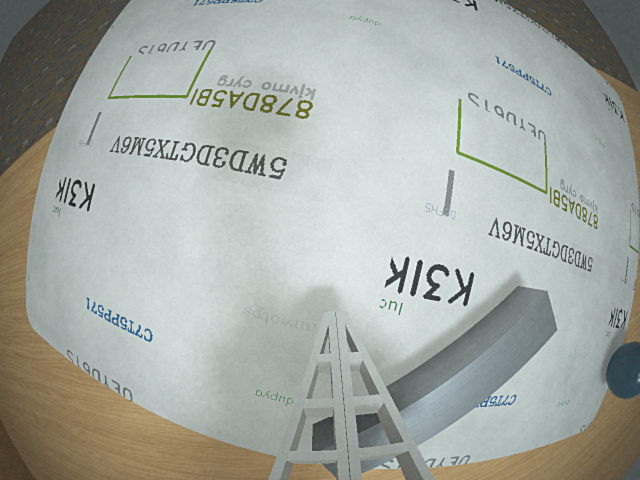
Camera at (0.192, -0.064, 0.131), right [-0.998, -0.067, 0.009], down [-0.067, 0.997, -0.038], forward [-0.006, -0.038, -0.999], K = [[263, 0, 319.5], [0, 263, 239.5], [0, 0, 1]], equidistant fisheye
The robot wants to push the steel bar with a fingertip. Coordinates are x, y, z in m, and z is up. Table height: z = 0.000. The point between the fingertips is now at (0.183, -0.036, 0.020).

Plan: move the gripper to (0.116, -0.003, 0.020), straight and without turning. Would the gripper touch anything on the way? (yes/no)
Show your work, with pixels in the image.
Path of the gripper's tip: (335, 316) to (457, 376)
Height above the table: 0.020 m to 0.020 m
After 0.050 m, a finger hits the steel bar at (442, 384).
Answer: yes
